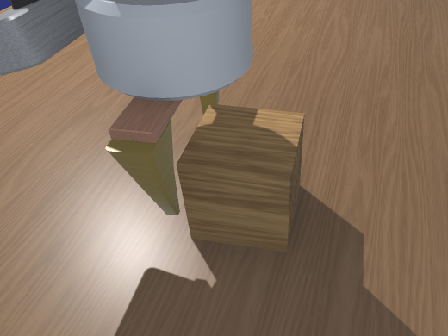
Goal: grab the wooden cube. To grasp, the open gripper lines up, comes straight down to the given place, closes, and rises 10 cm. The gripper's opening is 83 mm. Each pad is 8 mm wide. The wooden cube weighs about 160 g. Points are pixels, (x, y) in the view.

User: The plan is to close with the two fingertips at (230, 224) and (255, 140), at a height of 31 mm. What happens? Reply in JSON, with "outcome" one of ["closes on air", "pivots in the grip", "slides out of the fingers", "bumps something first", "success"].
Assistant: {"outcome": "success"}
